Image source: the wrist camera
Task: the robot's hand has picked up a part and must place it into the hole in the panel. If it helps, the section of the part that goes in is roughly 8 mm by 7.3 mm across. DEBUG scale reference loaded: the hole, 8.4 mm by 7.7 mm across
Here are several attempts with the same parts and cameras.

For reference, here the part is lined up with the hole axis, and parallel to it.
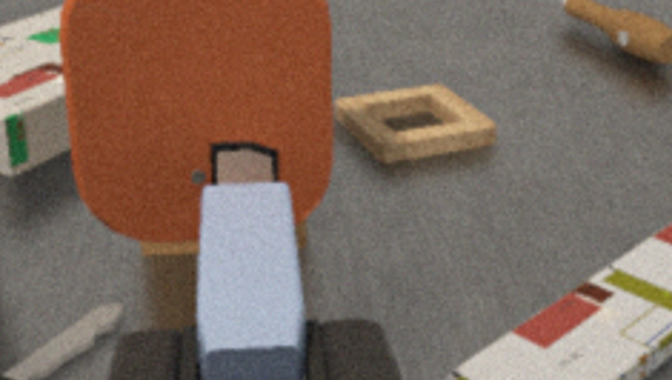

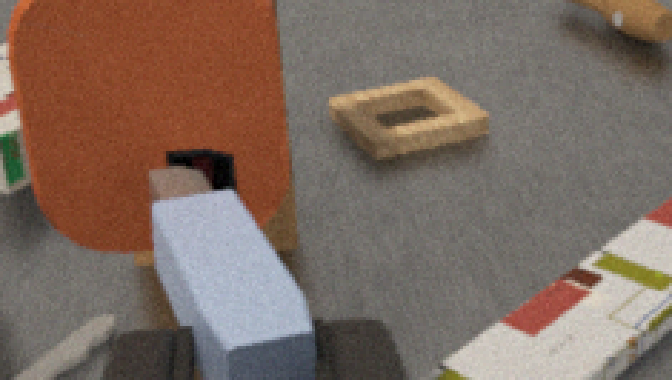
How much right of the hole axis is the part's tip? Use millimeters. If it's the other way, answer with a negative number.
-3.7
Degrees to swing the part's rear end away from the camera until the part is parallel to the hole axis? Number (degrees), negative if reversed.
+4
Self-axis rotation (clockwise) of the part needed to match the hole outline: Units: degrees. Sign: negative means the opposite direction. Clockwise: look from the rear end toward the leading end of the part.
-4

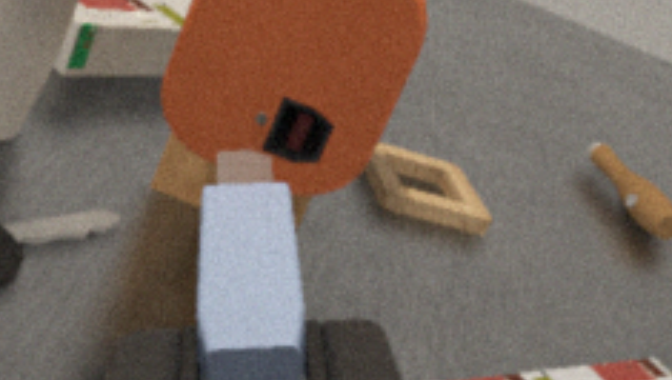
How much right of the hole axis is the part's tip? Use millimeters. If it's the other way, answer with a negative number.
-5.9
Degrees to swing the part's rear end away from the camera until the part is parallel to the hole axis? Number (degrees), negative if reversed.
0
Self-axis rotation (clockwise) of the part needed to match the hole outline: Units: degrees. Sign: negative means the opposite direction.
+23

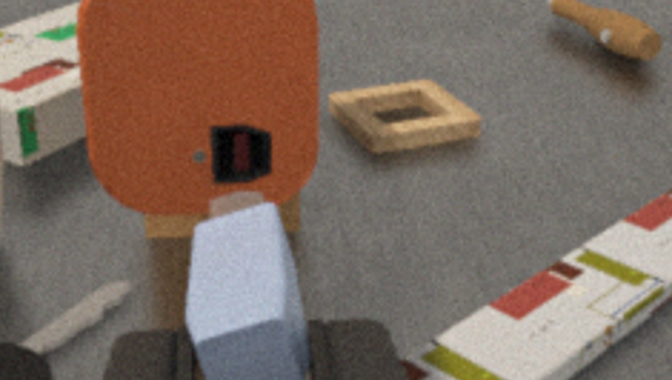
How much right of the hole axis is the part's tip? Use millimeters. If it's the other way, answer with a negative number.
0.0
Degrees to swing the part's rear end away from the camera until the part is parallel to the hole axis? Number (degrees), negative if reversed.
+10
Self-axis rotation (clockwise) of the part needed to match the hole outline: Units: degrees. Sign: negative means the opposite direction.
+15

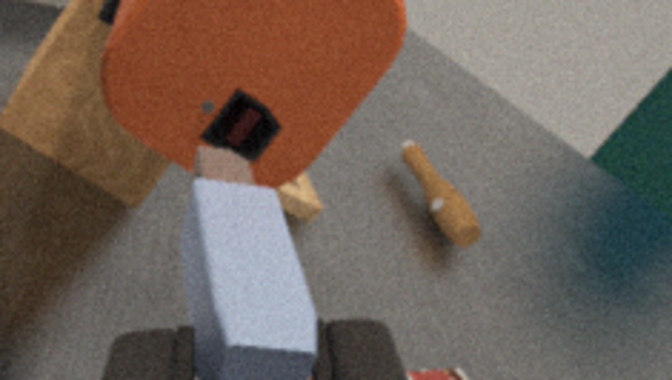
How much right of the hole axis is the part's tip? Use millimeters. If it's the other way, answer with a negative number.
-3.8
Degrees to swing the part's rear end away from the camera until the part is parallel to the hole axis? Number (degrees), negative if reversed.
-1
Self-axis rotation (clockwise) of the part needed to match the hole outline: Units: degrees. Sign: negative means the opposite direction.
+23

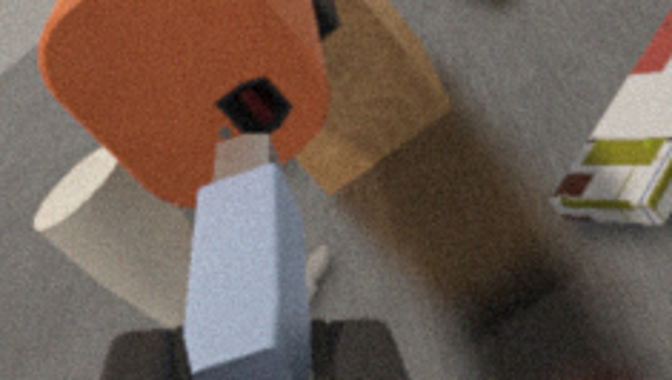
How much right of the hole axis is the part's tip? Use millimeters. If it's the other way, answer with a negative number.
-0.9
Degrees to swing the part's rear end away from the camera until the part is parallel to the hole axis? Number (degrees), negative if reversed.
-2
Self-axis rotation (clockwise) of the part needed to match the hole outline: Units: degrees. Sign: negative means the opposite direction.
-18

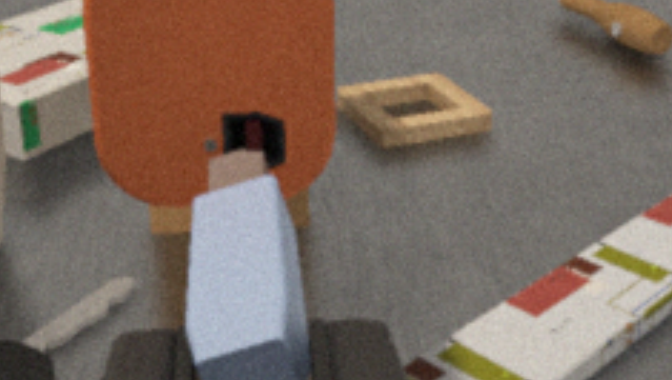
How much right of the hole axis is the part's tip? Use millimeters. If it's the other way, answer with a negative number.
-1.8
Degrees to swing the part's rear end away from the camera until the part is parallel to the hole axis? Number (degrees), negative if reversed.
0
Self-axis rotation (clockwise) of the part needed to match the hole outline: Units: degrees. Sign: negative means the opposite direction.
+16

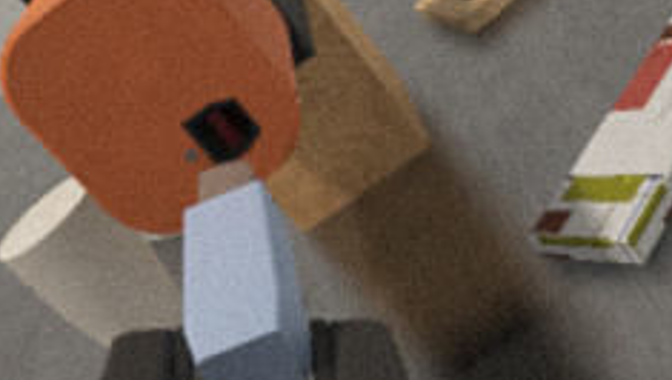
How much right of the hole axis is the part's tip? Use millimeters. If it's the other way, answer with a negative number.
+1.5
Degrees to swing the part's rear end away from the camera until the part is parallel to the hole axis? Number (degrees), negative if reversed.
+2
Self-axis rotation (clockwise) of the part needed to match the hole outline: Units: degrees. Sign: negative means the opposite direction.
-15
